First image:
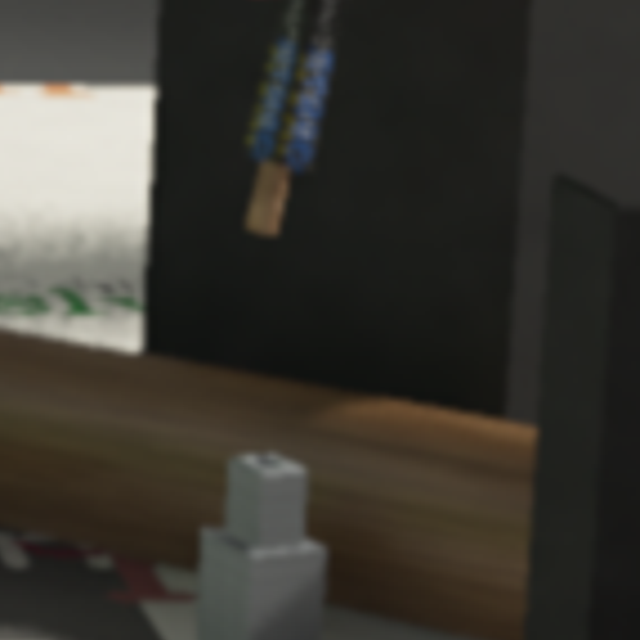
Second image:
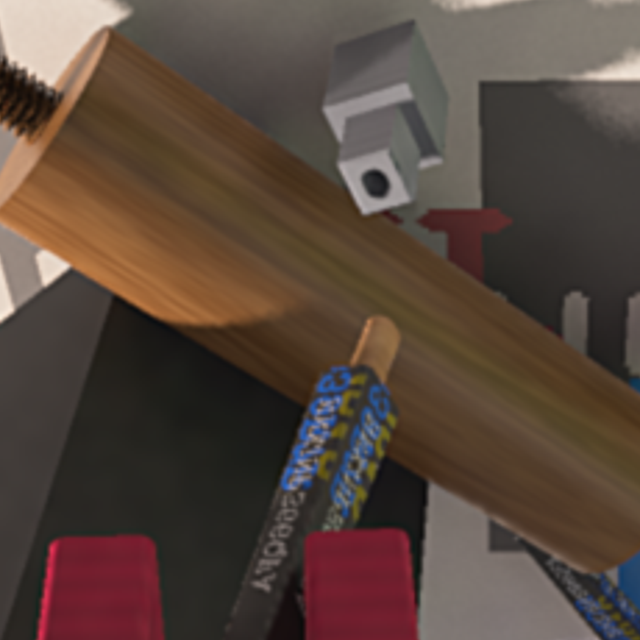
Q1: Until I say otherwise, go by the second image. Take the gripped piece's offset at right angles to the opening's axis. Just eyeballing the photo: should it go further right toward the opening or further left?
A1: It should go further left.
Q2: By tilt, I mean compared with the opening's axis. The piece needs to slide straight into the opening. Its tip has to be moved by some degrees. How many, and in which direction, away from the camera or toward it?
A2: 5.3 degrees, away from the camera.
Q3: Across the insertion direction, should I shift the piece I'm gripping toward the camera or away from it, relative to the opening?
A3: I should shift it away from the camera.
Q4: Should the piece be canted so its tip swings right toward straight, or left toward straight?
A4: Left
